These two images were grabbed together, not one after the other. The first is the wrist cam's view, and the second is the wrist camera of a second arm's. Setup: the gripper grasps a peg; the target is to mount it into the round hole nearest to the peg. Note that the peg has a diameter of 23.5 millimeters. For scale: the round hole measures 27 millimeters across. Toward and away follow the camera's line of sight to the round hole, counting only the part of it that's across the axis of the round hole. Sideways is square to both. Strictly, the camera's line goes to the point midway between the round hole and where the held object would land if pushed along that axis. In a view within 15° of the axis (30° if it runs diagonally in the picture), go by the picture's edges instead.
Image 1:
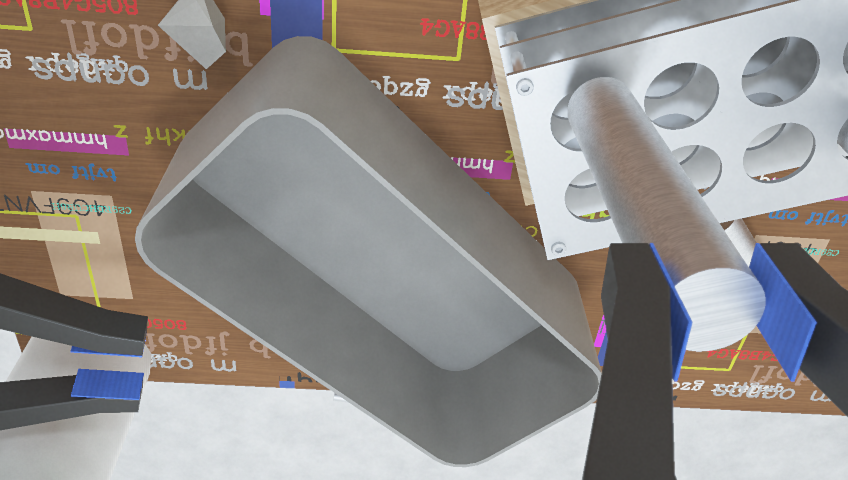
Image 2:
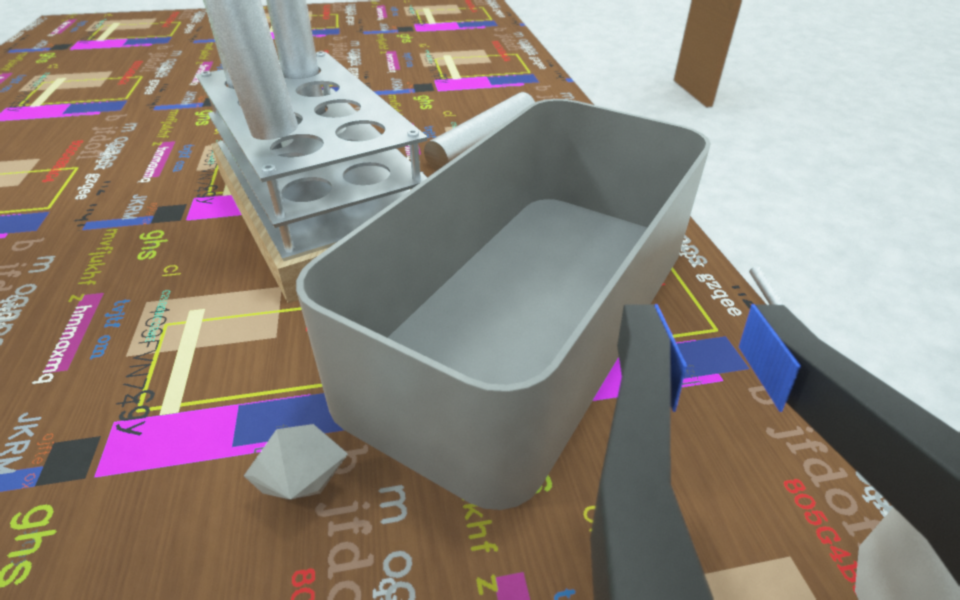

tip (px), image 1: (600, 108)
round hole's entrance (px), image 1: (586, 120)
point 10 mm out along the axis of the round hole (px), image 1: (591, 133)
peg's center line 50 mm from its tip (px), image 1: (636, 173)
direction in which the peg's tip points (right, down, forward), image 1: [0.00, -0.54, 0.84]
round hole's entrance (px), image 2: (297, 145)
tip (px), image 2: (274, 129)
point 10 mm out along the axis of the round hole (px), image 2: (293, 126)
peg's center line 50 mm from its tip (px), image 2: (239, 24)
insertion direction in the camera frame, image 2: [0.00, 0.75, 0.66]
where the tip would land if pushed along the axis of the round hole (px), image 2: (278, 145)
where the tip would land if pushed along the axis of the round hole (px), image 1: (595, 97)
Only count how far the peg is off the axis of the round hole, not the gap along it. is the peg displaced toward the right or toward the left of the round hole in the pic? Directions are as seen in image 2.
toward the left
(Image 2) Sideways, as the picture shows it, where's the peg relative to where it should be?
Too far left
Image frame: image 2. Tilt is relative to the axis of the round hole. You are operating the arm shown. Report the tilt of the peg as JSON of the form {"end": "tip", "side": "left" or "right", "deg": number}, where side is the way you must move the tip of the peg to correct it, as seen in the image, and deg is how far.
{"end": "tip", "side": "left", "deg": 4}
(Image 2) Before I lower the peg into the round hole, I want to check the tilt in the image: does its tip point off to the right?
Yes
